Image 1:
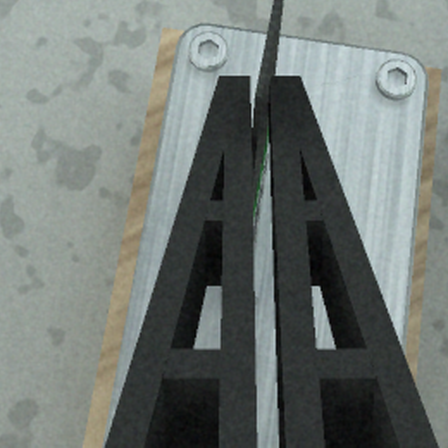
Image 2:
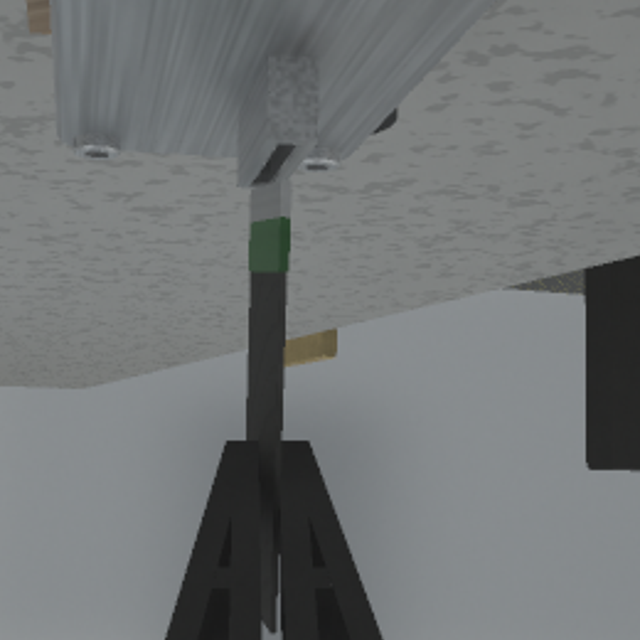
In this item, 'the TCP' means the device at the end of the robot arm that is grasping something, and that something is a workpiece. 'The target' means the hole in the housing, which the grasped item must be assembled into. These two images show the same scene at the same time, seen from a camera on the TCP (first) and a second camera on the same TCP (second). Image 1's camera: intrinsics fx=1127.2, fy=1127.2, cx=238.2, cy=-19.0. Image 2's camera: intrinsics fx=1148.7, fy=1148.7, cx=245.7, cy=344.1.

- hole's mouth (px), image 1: (251, 216)
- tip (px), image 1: (254, 200)
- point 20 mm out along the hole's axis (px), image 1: (256, 183)
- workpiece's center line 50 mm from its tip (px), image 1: (272, 23)
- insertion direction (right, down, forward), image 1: [-0.02, 0.40, 0.92]
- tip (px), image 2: (269, 185)
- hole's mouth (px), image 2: (274, 166)
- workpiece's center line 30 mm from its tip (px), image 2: (262, 441)
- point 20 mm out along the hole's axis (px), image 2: (270, 340)
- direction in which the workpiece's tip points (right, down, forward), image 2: [0.03, -1.00, -0.07]
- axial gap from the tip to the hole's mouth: 2 mm
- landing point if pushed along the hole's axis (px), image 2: (270, 170)
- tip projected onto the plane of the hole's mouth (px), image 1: (253, 202)

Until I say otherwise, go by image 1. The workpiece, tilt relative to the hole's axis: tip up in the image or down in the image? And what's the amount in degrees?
down, 9 degrees

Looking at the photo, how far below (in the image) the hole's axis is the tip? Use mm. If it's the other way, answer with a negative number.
-2

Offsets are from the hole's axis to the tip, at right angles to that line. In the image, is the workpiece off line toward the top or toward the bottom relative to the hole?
Toward the top

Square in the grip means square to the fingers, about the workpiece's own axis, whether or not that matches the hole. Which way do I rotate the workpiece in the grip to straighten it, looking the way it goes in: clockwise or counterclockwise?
counterclockwise

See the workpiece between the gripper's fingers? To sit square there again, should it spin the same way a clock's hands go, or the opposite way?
It should spin the opposite way to a clock's hands, by 10°.

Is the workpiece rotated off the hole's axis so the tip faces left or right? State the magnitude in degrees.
0 degrees
